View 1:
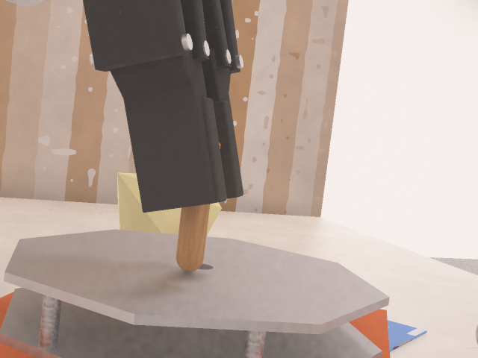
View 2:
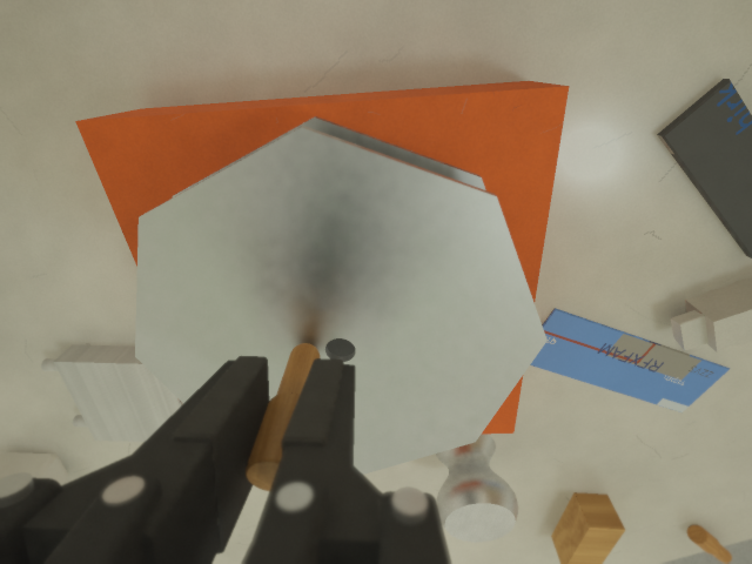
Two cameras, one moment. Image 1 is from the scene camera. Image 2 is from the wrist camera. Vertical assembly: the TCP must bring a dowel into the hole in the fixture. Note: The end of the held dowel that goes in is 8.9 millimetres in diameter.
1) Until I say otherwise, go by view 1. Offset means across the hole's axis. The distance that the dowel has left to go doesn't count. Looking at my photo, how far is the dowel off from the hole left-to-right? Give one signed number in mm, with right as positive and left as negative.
-3.4 mm
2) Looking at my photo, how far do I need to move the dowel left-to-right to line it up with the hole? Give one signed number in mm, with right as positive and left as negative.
+3.4 mm
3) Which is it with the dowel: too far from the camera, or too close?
Too close to the camera, 9.3 mm.
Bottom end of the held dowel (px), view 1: [188, 270]
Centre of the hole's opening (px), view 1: [199, 266]
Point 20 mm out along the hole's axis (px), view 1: [206, 206]
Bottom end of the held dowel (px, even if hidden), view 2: [307, 348]
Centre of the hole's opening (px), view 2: [340, 350]
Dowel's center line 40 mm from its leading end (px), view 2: [273, 470]
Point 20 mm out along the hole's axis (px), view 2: [332, 400]
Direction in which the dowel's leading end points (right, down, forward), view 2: [0.02, -0.50, 0.87]
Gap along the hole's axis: 0.1 mm
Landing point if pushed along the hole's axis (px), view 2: [307, 348]
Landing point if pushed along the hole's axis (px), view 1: [188, 271]
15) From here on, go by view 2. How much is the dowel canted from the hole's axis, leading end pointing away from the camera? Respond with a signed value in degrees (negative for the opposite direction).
0
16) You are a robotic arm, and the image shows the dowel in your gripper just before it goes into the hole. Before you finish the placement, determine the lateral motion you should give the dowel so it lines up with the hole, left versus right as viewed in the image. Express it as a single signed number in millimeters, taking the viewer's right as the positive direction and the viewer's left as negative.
+9.8 mm
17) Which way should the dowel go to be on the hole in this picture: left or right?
right
